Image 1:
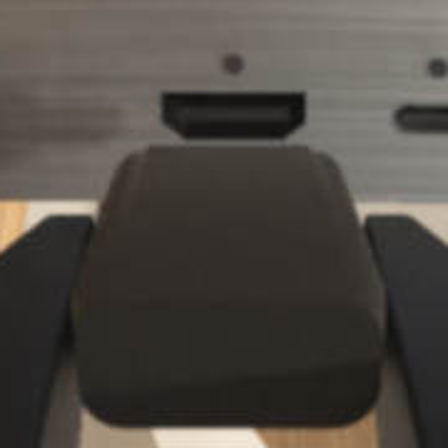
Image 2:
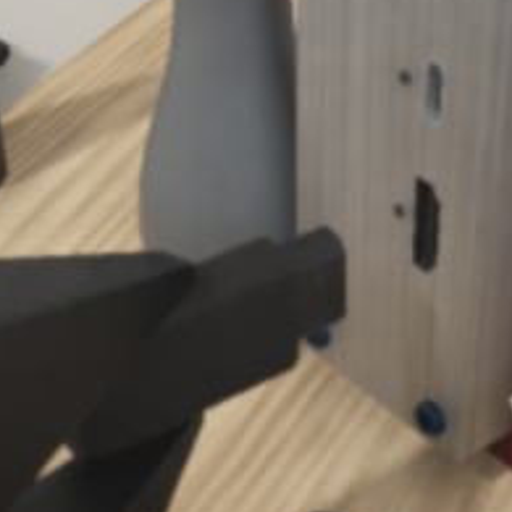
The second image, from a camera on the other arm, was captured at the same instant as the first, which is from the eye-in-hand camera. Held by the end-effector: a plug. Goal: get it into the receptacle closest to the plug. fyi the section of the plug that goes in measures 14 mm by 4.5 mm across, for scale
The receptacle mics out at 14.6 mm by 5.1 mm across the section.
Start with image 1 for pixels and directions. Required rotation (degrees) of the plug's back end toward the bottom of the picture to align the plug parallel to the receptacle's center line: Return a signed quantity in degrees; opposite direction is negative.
2
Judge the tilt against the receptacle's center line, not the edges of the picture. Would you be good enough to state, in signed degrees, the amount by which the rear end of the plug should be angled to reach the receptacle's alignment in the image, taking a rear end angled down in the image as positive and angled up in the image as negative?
+2°
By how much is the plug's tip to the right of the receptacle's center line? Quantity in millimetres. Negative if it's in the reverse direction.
-1
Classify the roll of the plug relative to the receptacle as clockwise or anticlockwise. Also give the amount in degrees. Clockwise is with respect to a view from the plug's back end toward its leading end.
0 degrees
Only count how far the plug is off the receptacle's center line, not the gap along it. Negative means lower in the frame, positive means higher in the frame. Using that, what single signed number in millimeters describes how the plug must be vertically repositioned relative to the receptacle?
+1 mm
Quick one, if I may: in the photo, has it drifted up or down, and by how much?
Down, 1 mm
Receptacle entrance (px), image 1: (233, 116)
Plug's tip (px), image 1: (228, 169)
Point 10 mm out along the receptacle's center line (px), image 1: (234, 143)
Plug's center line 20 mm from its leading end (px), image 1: (228, 244)
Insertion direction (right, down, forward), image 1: [0.00, -0.38, 0.93]
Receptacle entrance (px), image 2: (426, 227)
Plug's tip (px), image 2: (337, 277)
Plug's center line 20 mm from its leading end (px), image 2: (207, 335)
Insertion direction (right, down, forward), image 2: [0.72, -0.38, 0.58]
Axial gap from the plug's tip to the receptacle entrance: 16 mm
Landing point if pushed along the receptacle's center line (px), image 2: (429, 233)
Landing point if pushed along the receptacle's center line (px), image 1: (228, 122)
